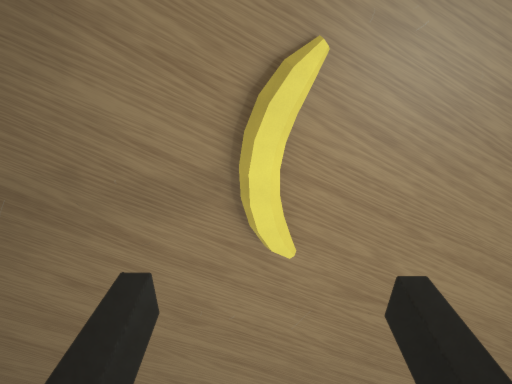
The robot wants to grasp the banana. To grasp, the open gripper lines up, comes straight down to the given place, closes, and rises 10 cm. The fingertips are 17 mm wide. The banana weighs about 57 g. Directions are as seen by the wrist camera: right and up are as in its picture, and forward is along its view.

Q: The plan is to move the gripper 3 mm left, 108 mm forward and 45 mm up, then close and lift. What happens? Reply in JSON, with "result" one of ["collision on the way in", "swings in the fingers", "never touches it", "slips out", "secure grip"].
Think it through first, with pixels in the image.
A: Open fingertips: [207, 171] and [311, 172]
Their height above the table: 9 mm
Way in: clear.
The fingers overlap it by 14 mm from their tips.
Width at the pads: 27 mm
Once gripped, the pads press on it head-on.
Weight: about 57 g
Center of mass: [270, 168], 8 mm horizontally from the middle of where it's gripped
The pads can hold that.
Answer: {"result": "secure grip"}
